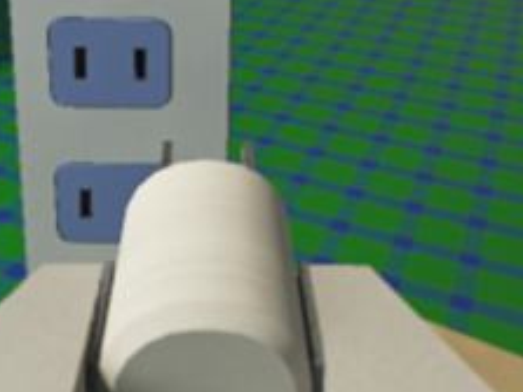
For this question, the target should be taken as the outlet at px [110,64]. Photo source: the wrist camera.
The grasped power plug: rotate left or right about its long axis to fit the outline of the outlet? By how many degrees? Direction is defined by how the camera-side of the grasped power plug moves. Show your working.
Across its tip, its midline runs from (163, 157) to (251, 157)
Matched to the outlet, that would run from (163, 157) to (251, 157)
So it's rolled about 0°
Answer: 0°
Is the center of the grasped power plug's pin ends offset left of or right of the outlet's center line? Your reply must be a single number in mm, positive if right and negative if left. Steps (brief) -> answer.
Tip at (207, 157), outlet at (110, 64)
Gap along the axis ≈ 40.2 mm
Pushed straight in, it lands at (208, 56)
Its miss has a component of 96.1 px right
Scale that way ≈ 4.74 px/mm
Offset = 96.1 / 4.74 = 20.3 mm
Answer: +20.3
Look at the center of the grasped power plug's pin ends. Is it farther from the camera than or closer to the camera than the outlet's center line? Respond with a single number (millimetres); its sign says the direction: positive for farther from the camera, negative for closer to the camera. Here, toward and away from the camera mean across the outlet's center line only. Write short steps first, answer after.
Tip at (207, 157), outlet at (110, 64)
Gap along the axis ≈ 40.2 mm
Pushed straight in, it lands at (208, 56)
Its miss has a component of 22.0 px closer to the camera
Scale that way ≈ 4.35 px/mm
Offset = 22.0 / 4.35 = 5.1 mm
Answer: -5.1
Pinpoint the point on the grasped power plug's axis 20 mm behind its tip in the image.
(206, 234)
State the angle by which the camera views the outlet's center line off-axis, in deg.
25
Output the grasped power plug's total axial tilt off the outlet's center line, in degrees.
0
